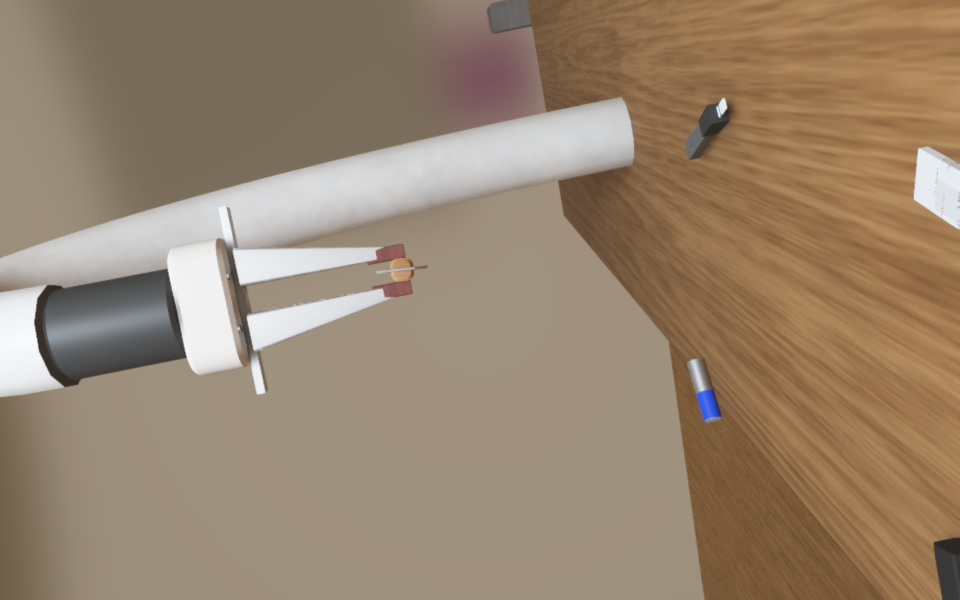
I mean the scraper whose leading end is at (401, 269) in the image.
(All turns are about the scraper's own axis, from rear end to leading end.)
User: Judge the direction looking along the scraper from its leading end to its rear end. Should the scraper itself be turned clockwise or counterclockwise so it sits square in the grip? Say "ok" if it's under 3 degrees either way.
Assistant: counterclockwise
